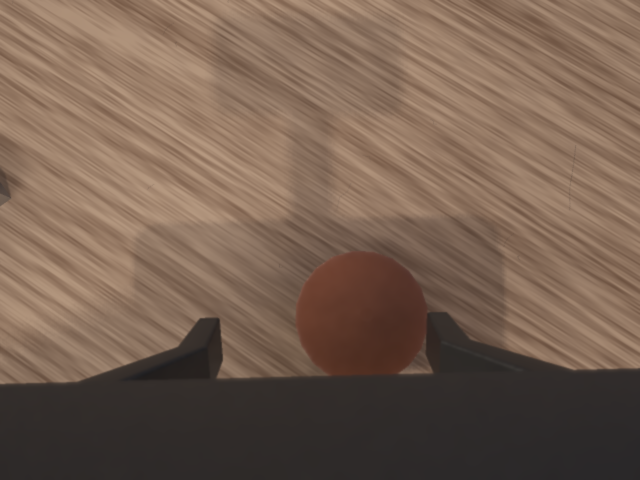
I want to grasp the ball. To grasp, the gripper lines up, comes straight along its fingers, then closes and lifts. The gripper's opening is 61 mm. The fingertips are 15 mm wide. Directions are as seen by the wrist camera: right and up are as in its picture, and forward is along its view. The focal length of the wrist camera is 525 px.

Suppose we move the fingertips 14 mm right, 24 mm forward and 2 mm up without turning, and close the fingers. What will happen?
It's held firmly, and lifts cleanly.

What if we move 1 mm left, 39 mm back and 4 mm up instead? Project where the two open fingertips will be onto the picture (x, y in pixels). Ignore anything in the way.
[183, 357] and [455, 350]

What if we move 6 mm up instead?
[221, 321] and [426, 316]

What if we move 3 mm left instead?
[211, 339] and [415, 334]

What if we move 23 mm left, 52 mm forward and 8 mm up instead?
[187, 294] and [340, 290]

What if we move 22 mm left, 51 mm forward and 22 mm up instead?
[190, 259] and [344, 255]

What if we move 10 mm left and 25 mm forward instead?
[207, 326] and [383, 321]

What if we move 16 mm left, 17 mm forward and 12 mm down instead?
[181, 367] and [366, 363]
